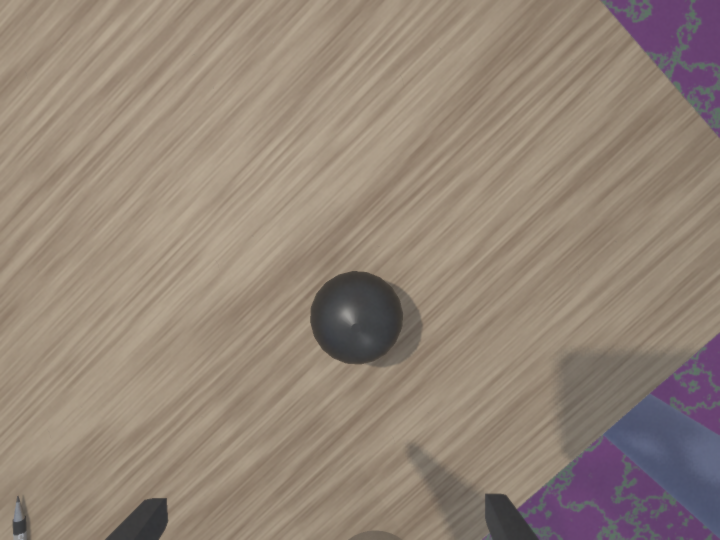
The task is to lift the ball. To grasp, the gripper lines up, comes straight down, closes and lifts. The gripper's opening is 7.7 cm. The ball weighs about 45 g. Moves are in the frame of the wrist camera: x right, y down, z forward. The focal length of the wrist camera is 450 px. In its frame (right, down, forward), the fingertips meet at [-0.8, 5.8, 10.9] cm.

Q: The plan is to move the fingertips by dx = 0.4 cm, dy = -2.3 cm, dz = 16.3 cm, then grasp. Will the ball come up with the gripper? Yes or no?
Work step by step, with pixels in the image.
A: Open fingertips: [290, 327] and [417, 325]
Their height above the table: 1.0 cm
Way in: clear.
The fingers overlap it by 4.1 cm from their tips.
Width at the pads: 5.1 cm
Once gripped, the pads press on it about 10° from head-on.
Weight: about 45 g
Center of mass: [356, 317], 0.9 cm horizontally from the middle of where it's gripped
The pads can hold that.
Answer: Yes

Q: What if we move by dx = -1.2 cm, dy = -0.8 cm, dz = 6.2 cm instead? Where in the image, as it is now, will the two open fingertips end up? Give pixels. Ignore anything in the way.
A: [205, 403] and [407, 399]

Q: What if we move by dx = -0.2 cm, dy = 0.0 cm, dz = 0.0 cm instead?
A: [160, 509] and [477, 505]

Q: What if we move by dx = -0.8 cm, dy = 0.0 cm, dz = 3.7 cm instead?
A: [190, 449] and [427, 445]

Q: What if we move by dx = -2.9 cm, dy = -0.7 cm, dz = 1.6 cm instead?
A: [86, 455] and [363, 451]
